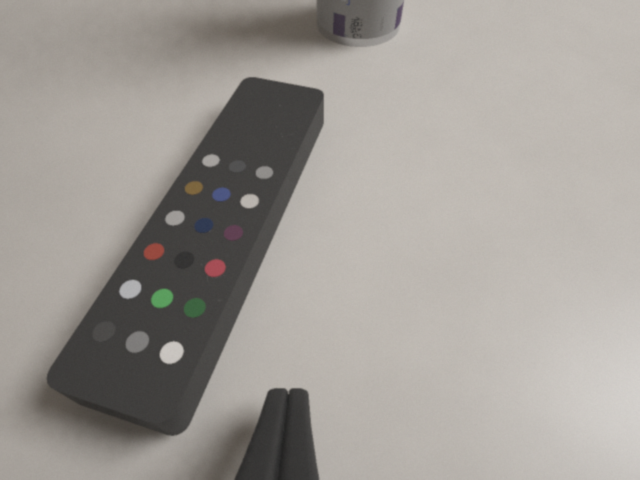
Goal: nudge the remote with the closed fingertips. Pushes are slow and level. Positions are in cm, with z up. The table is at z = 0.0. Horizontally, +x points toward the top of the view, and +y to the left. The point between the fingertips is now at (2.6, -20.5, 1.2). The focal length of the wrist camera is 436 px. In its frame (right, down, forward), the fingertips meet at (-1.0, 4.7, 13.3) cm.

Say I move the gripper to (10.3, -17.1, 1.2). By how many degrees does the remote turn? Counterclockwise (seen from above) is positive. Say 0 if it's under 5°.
-14

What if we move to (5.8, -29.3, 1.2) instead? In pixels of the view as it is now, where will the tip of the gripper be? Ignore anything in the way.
(548, 301)

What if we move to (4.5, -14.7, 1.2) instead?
(114, 336)

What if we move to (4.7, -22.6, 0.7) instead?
(353, 338)
